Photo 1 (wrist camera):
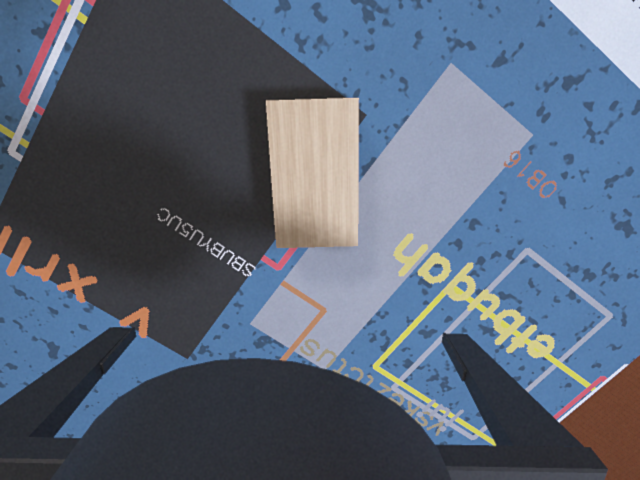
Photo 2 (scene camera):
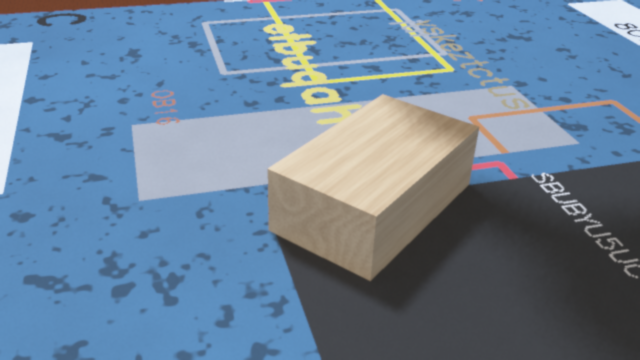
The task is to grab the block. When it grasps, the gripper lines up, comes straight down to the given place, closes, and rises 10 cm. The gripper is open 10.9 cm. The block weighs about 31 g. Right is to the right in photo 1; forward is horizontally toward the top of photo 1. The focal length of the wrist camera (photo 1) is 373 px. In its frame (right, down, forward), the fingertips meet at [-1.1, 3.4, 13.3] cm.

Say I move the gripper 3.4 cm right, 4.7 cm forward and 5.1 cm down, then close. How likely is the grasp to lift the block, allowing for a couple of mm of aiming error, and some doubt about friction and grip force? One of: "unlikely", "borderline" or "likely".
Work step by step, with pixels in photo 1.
Open fingertips: [248, 176] and [493, 181]
Their height above the table: 1.4 cm
Way in: clear.
The fingers overlap it by 0.8 cm from their tips.
Width at the pads: 3.6 cm
Once gripped, the pads press on it head-on.
Weight: about 31 g
Center of mass: [315, 173], 0.2 cm horizontally from the middle of where it's gripped
The pads can hold that.
Answer: likely
